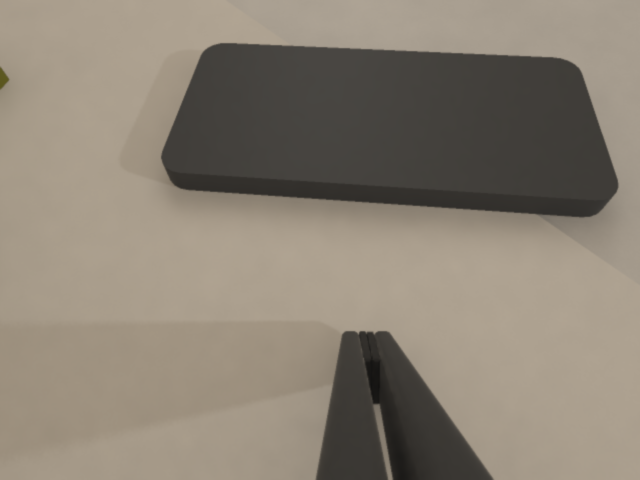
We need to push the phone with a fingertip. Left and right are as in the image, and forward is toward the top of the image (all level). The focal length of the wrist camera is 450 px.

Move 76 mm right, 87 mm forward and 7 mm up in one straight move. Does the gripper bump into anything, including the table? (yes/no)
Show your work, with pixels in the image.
Path of the gripper's tip: [365, 350] to [557, 115]
Height above the table: 4 mm to 11 mm
After 67 mm, a finger hits the phone at [507, 194].
Answer: yes

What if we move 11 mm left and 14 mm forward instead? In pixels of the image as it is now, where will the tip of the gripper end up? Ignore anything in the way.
[326, 306]

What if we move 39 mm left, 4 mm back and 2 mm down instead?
[228, 367]
